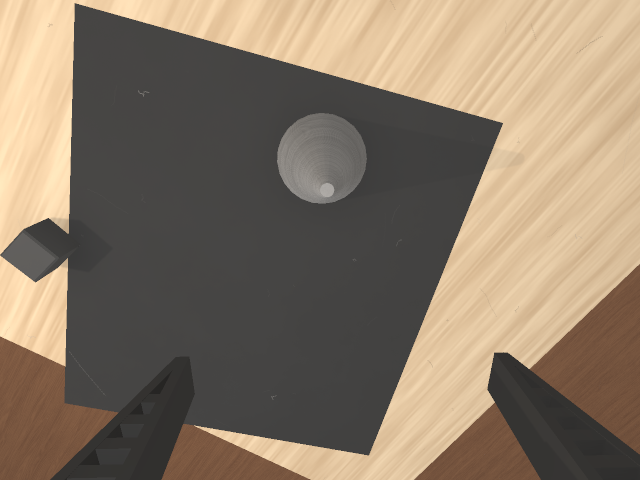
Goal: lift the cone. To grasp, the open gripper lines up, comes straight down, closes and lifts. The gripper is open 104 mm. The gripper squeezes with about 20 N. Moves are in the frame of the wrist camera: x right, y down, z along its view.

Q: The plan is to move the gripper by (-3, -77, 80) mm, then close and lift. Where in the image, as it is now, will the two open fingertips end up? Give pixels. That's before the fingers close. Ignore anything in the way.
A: (235, 185) and (421, 184)

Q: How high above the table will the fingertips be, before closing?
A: 97 mm

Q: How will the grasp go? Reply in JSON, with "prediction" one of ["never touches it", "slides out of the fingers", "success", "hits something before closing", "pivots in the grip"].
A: {"prediction": "success"}

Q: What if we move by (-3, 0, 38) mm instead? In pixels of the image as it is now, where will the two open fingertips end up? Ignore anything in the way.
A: (215, 345) and (446, 342)
